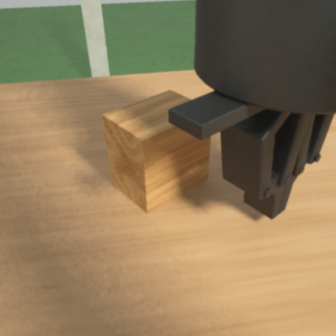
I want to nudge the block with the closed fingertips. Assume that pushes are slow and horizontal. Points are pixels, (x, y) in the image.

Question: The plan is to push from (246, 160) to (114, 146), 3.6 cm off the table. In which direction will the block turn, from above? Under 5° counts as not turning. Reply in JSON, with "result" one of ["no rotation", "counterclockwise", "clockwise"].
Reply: {"result": "clockwise"}
